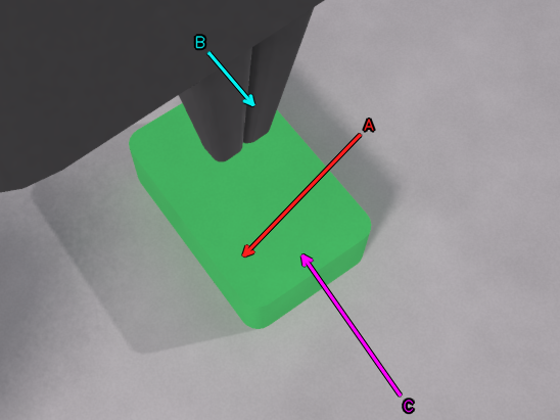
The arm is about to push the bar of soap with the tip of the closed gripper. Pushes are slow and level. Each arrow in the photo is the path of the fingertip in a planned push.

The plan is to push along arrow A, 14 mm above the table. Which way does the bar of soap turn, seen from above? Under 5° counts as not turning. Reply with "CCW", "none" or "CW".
CW
